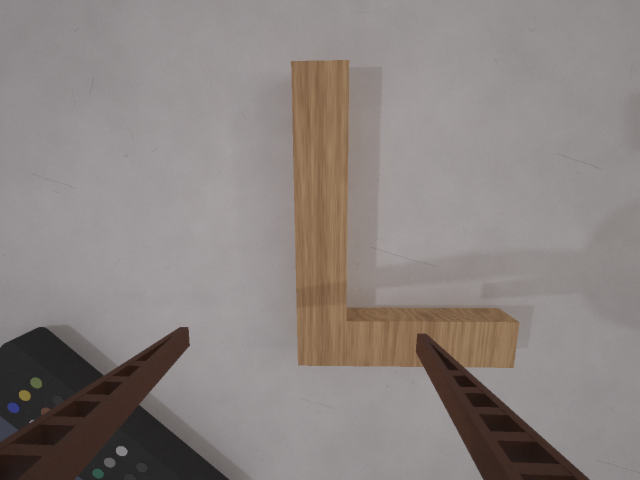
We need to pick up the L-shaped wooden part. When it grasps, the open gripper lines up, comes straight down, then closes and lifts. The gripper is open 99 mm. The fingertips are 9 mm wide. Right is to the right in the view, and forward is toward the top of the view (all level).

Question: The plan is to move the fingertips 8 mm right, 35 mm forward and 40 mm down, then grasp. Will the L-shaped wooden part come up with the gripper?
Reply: Yes

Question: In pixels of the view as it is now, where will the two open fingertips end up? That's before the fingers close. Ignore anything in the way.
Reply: (233, 241) and (412, 244)

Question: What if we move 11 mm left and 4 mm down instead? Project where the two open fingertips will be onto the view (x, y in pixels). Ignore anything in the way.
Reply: (170, 331) and (388, 337)
